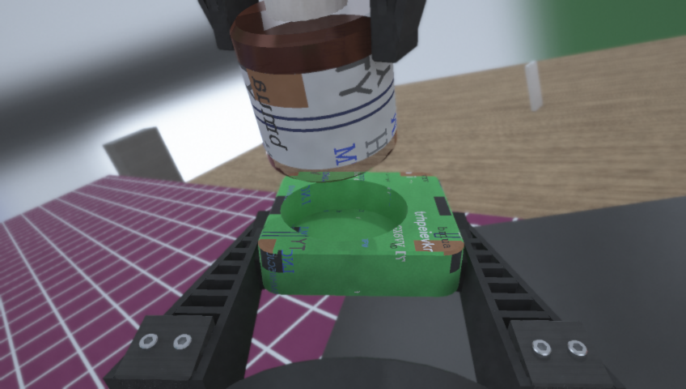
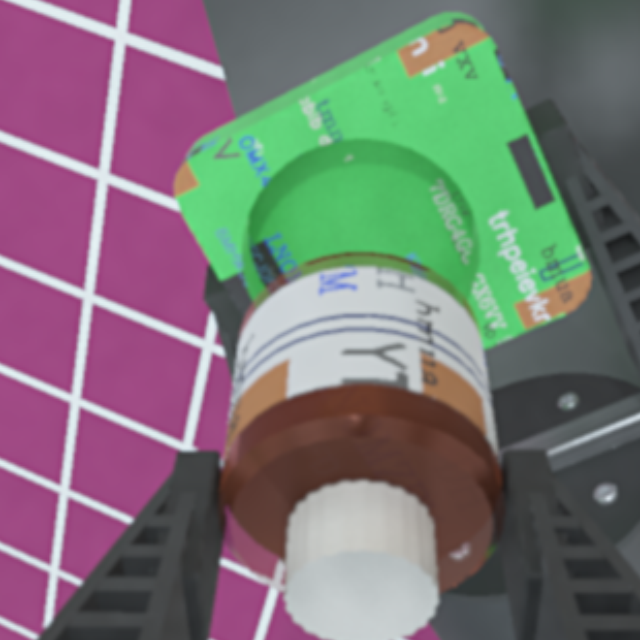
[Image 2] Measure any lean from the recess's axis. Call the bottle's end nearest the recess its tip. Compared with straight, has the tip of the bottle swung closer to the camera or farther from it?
closer
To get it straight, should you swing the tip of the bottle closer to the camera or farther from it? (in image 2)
farther
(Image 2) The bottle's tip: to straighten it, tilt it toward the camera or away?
Away, by 15°.
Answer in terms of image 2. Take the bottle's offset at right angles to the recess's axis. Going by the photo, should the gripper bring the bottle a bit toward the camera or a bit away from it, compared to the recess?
A bit toward the camera, 6.9 mm.
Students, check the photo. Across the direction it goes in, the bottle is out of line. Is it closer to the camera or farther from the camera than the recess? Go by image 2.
Farther
